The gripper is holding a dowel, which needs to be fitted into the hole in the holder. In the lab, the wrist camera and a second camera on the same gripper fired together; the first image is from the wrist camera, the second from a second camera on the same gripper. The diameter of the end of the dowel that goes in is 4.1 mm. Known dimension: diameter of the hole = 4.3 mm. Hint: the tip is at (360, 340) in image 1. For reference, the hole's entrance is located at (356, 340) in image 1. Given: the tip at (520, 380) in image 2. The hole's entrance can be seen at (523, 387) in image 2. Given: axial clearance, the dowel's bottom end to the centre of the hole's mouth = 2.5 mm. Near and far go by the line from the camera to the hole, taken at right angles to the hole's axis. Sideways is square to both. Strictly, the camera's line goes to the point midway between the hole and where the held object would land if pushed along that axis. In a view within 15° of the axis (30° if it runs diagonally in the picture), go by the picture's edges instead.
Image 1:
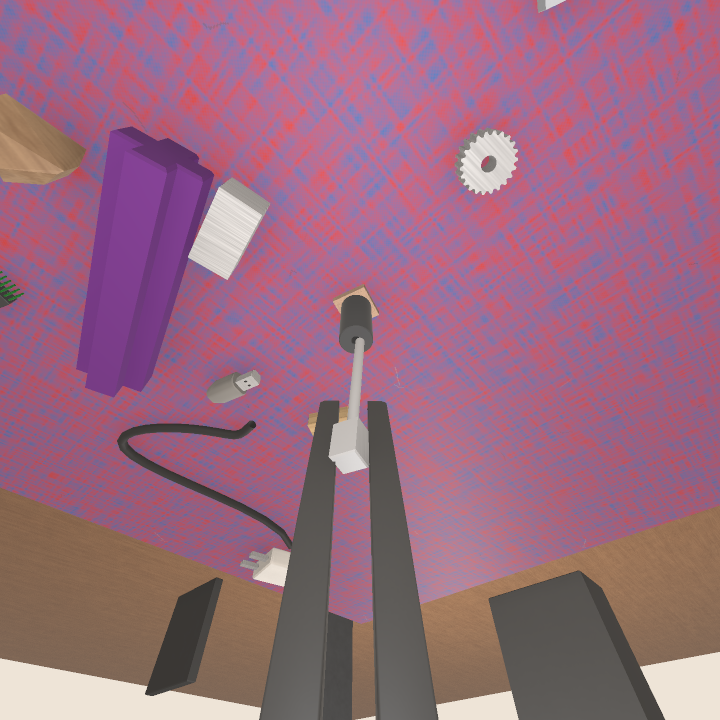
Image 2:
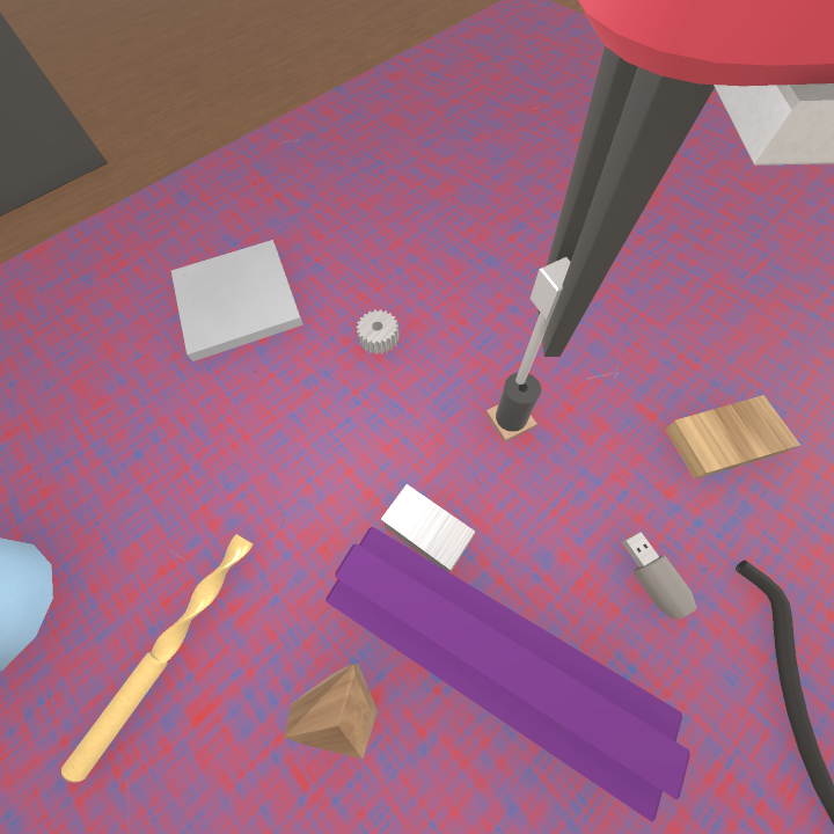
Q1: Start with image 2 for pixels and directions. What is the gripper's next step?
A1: Tilt the dowel's tail end 3.2° away from the viewer, pivoting on its tip. Move the dowel 2.2 mm to the right and 1.1 mm toward the viewer. Then guide it straight in.
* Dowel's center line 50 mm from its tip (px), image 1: (352, 420)
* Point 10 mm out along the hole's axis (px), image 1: (355, 353)
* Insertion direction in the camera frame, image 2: [0.04, 0.43, 0.90]
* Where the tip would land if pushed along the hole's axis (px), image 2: (519, 383)
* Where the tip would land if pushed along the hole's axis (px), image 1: (360, 337)

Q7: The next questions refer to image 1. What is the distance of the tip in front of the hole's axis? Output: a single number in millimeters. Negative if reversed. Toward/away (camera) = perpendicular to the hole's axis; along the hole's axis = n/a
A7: 1.5

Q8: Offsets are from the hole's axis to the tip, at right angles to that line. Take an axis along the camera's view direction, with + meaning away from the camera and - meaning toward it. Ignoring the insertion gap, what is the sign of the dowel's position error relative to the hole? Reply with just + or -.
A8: -
